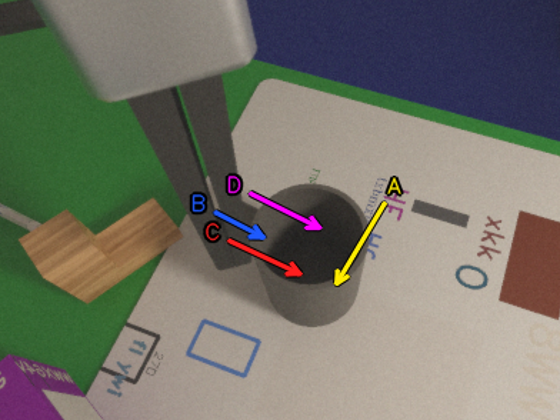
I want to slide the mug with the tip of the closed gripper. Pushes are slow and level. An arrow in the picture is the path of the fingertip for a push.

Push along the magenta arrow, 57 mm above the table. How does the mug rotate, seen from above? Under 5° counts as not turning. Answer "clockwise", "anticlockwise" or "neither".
clockwise
